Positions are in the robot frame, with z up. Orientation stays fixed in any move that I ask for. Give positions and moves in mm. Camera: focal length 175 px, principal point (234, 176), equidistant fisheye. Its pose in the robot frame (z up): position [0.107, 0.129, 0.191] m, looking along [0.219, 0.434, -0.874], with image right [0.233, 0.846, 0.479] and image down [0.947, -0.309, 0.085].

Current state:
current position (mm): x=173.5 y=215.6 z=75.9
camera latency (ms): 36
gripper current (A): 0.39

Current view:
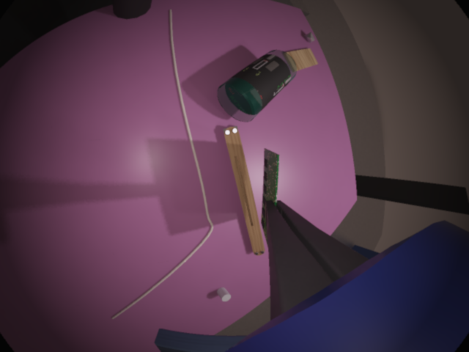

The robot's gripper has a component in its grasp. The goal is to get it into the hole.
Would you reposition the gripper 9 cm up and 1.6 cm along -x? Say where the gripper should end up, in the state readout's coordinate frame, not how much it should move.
x=157.5 y=215.6 z=165.9
